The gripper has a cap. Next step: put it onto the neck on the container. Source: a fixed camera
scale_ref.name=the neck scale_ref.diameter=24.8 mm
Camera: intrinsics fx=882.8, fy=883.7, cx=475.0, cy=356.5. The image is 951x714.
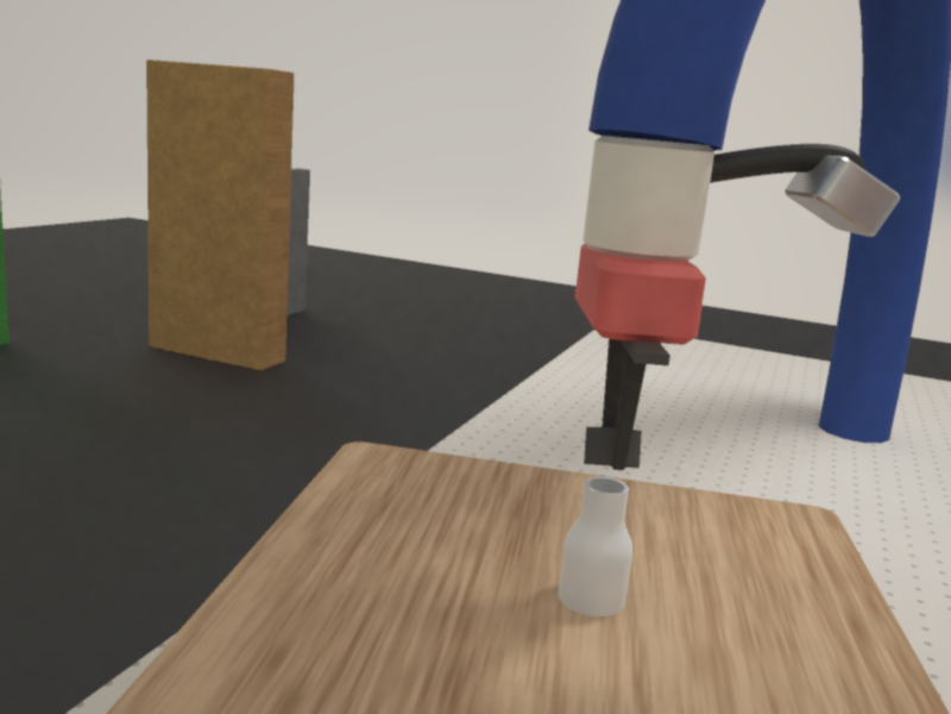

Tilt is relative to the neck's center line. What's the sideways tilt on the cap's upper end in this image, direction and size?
Left, 4°
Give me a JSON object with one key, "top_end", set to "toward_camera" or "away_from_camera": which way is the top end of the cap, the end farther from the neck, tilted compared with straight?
{"top_end": "away_from_camera"}
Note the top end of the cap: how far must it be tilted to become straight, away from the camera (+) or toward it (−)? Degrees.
-21°
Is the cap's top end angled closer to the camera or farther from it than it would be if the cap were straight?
It's angled farther from the camera.
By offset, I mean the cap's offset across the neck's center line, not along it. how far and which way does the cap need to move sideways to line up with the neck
1.2 mm left
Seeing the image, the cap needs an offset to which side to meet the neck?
The left
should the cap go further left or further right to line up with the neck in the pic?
further left
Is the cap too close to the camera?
Yes.
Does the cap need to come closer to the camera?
No.
